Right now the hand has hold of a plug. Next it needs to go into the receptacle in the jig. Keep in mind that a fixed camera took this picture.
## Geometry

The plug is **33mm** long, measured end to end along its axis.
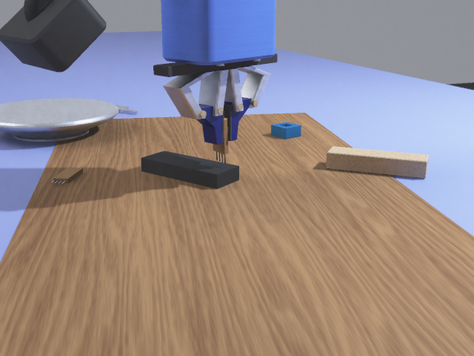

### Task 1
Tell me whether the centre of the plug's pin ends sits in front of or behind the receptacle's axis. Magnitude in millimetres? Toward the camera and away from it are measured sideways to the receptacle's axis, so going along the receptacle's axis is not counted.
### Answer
Hard to tell from this view: probably between 1.0 mm behind and 12.0 mm behind. A closer look or another angle would help.
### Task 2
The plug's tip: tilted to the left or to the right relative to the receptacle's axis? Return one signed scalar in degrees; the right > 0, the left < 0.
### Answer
2
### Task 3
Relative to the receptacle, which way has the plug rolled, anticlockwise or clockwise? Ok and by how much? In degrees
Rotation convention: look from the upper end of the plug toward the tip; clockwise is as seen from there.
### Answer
Hard to tell from this view: probably between 13° clockwise and 24° anticlockwise. A closer look or another angle would help.
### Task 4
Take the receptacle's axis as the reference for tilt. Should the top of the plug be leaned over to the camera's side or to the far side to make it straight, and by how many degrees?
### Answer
To the far side, 10 degrees.
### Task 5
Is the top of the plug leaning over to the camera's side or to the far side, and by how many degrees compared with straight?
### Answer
To the camera's side, 10 degrees.
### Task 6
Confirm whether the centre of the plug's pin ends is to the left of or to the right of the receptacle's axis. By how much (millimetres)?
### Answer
right, 2.8 mm
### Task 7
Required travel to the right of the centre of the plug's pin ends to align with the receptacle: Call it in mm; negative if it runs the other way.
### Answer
-2.8
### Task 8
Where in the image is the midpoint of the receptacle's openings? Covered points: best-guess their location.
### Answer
(217, 167)
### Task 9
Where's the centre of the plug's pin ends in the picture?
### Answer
(221, 161)
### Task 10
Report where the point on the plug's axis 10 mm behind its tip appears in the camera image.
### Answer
(220, 148)
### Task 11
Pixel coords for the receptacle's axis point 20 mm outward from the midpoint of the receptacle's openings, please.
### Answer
(216, 138)
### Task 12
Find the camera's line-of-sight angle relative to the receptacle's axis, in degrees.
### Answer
74°
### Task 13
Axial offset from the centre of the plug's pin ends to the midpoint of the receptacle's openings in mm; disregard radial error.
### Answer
3.0 mm
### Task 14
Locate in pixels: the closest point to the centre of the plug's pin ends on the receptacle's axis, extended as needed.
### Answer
(217, 163)
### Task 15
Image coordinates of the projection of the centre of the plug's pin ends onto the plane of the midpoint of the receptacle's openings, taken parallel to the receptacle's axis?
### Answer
(221, 165)
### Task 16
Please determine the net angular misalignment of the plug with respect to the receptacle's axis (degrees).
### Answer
10°
